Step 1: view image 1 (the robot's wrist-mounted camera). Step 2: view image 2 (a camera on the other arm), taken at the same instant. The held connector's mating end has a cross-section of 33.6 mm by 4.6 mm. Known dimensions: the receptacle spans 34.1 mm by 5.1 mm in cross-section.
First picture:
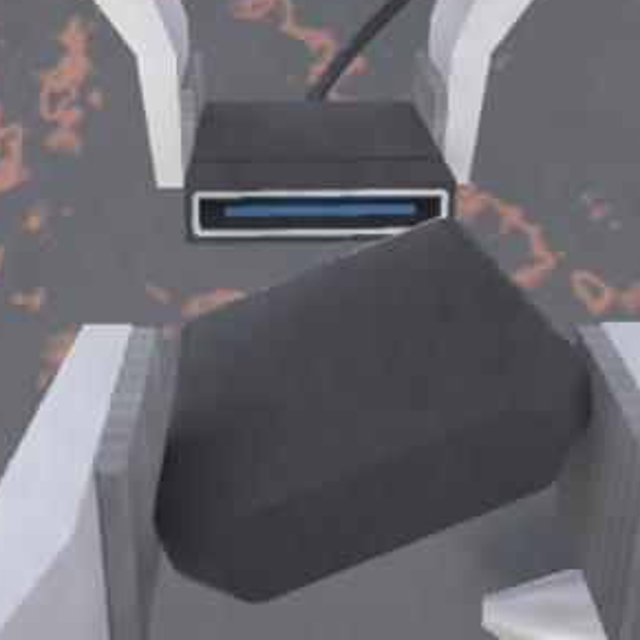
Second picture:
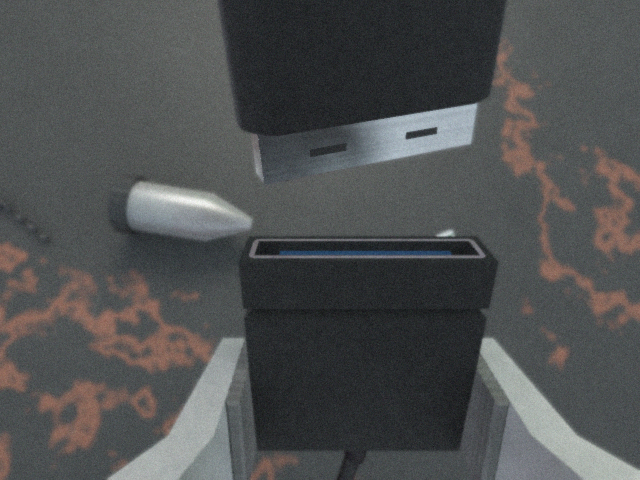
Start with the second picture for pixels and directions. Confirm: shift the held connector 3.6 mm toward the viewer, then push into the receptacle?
Not yet. Tilt the held connector's rear end 8° away from the viewer, pivoting on its leading end. Turn it 21° clockwise, as seen from its rear end. Then make that move, and push it straight in.
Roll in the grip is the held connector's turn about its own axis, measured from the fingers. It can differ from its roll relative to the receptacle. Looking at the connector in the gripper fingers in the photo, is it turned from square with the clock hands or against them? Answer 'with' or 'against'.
against
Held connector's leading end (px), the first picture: (324, 281)
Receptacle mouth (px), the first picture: (320, 212)
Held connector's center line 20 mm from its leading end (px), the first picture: (343, 348)
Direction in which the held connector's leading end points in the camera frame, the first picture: [-0.07, -0.15, 0.99]
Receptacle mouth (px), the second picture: (365, 248)
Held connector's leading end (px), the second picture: (368, 158)
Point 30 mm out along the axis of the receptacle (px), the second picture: (376, 33)
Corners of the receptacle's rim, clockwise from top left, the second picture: (258, 241), (469, 241), (480, 255), (254, 255)
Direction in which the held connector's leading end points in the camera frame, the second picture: [0.04, 0.85, 0.53]
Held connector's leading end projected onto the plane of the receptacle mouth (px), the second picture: (364, 238)
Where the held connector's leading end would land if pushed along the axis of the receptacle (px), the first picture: (318, 236)
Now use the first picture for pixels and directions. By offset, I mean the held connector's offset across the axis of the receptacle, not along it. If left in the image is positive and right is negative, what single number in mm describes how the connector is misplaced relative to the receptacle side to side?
+0.7 mm
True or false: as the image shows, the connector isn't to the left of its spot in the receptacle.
False
